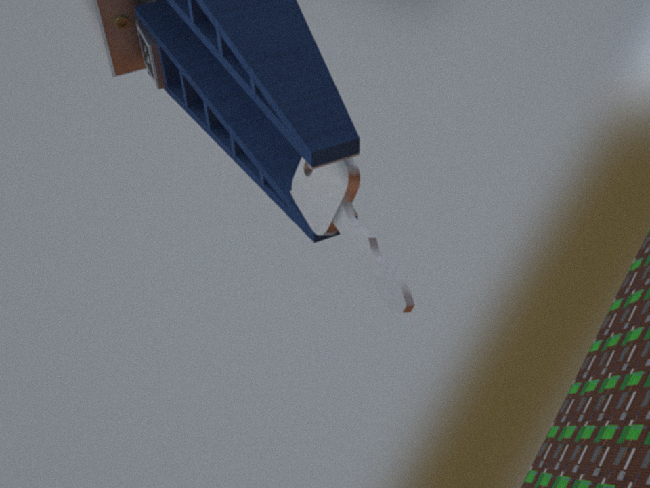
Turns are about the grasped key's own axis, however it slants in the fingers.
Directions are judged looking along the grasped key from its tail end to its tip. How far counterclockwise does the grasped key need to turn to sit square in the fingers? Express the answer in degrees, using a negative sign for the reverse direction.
-24
